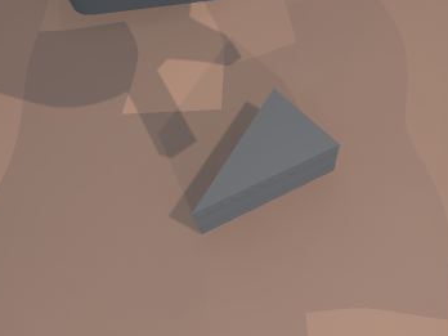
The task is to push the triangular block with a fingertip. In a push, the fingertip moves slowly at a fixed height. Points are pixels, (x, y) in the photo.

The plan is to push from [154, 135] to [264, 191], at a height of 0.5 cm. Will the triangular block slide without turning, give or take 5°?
No
